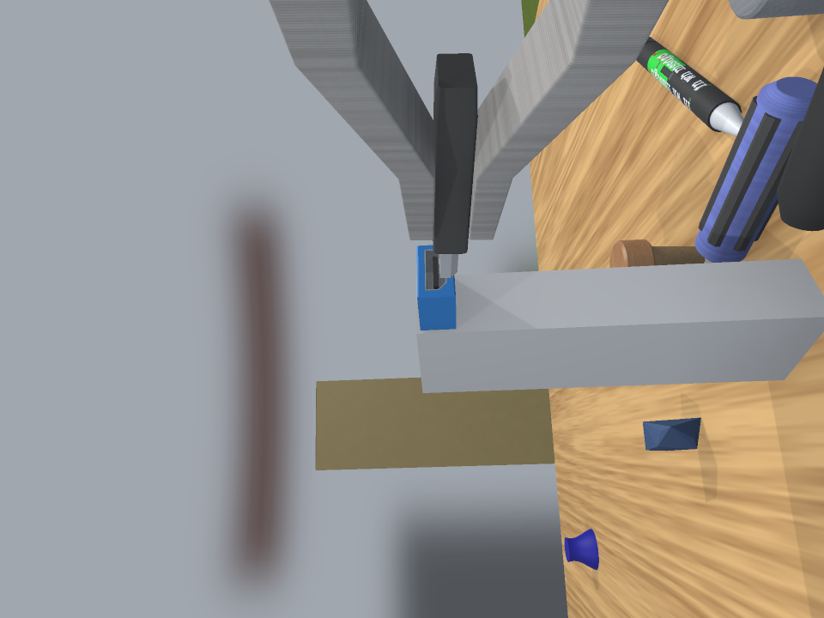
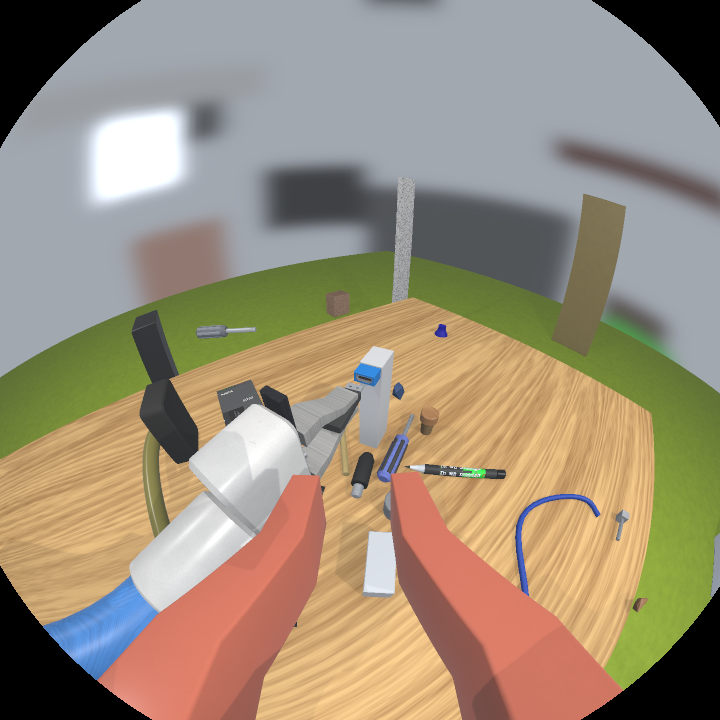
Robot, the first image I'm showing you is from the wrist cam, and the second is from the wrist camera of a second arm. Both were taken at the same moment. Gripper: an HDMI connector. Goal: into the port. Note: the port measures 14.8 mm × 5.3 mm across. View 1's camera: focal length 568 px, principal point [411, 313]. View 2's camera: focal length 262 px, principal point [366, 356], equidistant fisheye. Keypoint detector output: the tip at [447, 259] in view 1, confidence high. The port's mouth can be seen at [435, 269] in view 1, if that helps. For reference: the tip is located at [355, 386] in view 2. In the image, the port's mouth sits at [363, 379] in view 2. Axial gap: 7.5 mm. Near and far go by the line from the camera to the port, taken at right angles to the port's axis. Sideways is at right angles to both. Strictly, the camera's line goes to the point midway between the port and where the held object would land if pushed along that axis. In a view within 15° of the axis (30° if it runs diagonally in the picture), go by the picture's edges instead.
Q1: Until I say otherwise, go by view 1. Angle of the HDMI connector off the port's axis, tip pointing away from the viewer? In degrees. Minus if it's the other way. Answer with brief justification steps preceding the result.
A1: Tip at [447, 259]
30 mm back along its center line: [452, 158]
If it were straight, that would be at [444, 163]
The difference has a component of 5.6 px away from the viewer
At about 2.77 px/mm, that's 5.6 / 2.77 = 2.0 mm
Its back end leans asin(2.0 / 30) = 4° that way, so its tip points toward the viewer
Answer: -4

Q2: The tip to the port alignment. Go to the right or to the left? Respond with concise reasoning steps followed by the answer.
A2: Tip at [447, 259], port at [435, 269]
Gap along the axis ≈ 7.5 mm
Pushed straight in, it lands at [448, 279]
Its miss has a component of 12.4 px to the right
Scale that way ≈ 3.67 px/mm
Offset = 12.4 / 3.67 = 3.4 mm
Answer: left

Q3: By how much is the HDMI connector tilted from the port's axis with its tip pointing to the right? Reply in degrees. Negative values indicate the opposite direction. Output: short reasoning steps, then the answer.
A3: Tip at [447, 259]
30 mm back along its center line: [452, 158]
If it were straight, that would be at [444, 163]
The difference has a component of 7.9 px to the right
At about 4.56 px/mm, that's 7.9 / 4.56 = 1.7 mm
Its back end leans asin(1.7 / 30) = 3° that way, so its tip points to the left
Answer: -3

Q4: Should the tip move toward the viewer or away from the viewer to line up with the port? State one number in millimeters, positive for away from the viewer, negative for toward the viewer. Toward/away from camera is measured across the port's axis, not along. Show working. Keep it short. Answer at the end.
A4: View 1: tip at [447, 259], port at [435, 269]
View 2: tip at [355, 386], port at [363, 379]
Let g be the gap along the axis, d the offset away from view 1's camera, and s the offset to the right in view 1
s ≈ 3.4 mm
In view 1 it looks 2.2 mm out along the axis: 0.69 g + 0.73 d - 0.01 s = 2.2
In view 2 it looks 8.7 mm out along the axis: 0.68 g - 0.34 d + 0.64 s = 8.7
Solving: g = 7.6 mm, d = -4.1 mm
Answer: +4.1
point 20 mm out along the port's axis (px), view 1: [432, 213]
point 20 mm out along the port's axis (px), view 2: [353, 392]
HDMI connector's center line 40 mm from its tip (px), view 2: [336, 418]
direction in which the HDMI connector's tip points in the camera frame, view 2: [0.34, -0.54, 0.77]
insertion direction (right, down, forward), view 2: [0.41, -0.48, 0.78]
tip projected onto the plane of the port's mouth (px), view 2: [359, 381]
